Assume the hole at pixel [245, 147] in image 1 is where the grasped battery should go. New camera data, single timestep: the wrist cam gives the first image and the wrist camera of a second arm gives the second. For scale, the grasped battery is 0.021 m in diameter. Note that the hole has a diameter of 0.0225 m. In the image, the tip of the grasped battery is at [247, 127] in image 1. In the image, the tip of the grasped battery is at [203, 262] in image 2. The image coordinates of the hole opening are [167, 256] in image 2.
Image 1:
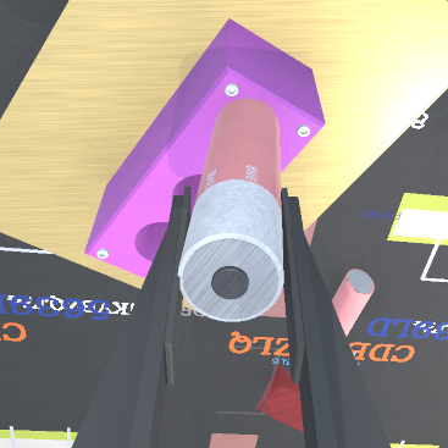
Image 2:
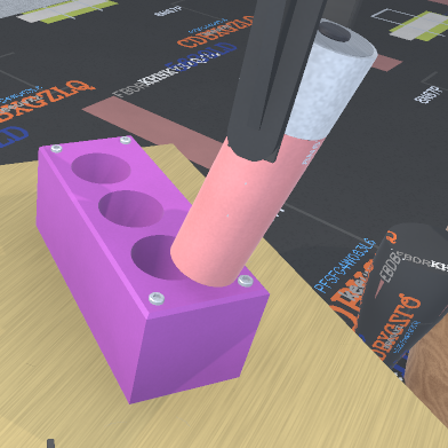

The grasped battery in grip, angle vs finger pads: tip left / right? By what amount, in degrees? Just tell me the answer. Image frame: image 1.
4° right

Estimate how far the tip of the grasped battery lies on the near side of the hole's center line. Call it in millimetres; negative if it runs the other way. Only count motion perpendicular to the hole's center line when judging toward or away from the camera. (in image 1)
11.7

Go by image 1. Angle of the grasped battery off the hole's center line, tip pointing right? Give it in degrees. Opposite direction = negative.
3

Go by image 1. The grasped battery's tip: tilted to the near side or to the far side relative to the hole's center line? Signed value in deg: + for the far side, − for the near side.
11

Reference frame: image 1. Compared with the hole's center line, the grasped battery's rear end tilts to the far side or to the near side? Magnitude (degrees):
11° to the near side
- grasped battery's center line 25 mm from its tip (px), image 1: [242, 165]
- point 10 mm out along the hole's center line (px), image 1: [245, 167]
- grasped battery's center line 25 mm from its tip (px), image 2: [240, 196]
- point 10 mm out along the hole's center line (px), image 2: [172, 230]
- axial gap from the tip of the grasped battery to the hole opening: 4.3 mm
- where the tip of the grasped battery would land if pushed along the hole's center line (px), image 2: [200, 273]
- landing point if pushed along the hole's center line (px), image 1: [246, 119]

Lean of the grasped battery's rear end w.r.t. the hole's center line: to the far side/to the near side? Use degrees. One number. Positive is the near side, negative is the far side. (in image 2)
1
